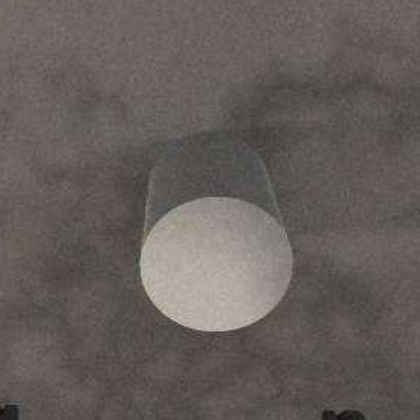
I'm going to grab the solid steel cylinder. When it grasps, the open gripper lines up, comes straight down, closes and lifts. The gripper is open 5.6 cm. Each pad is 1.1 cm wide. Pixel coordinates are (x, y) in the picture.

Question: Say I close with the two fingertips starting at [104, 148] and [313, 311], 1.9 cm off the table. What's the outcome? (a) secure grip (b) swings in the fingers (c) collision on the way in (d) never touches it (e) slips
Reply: a
